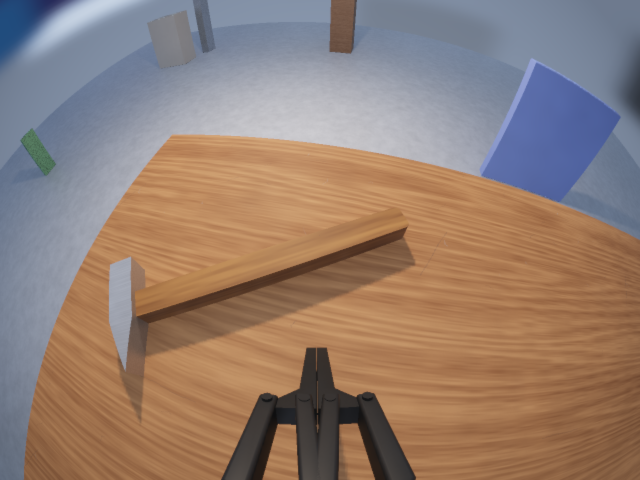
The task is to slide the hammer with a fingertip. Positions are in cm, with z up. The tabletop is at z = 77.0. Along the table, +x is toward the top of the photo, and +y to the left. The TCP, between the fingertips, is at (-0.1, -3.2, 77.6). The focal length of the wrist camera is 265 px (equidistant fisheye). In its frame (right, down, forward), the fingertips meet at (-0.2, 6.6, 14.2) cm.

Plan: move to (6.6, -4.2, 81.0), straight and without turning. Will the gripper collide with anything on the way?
No.
